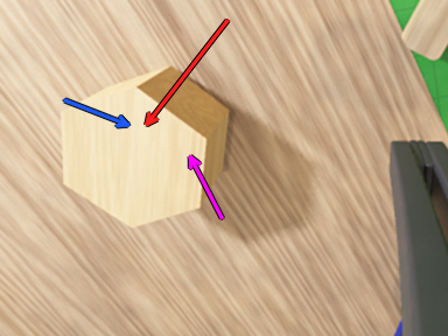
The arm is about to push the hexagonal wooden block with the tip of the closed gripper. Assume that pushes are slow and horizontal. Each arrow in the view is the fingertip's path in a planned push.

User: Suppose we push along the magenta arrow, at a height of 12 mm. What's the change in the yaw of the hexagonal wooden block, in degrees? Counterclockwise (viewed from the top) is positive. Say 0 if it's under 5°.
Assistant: 9

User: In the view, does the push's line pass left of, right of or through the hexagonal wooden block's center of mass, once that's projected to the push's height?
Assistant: Right of it

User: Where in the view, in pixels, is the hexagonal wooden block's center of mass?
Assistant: (151, 144)

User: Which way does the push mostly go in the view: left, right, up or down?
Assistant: up
